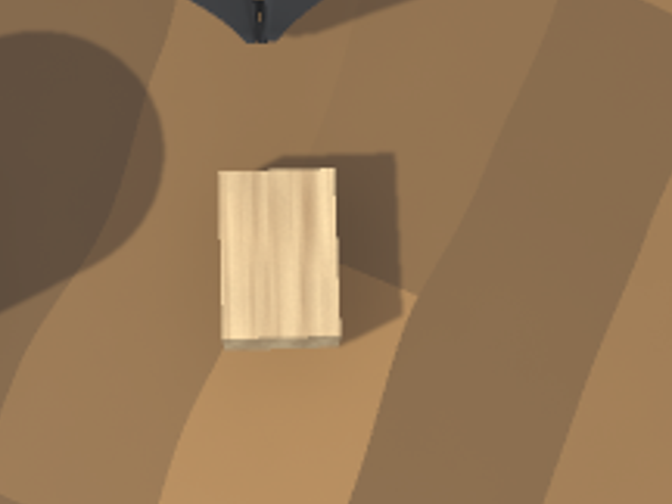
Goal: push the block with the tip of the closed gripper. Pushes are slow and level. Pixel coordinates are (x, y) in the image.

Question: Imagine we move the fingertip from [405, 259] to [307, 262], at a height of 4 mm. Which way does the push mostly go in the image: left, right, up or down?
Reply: left

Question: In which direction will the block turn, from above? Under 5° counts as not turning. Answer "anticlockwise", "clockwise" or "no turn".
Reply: no turn
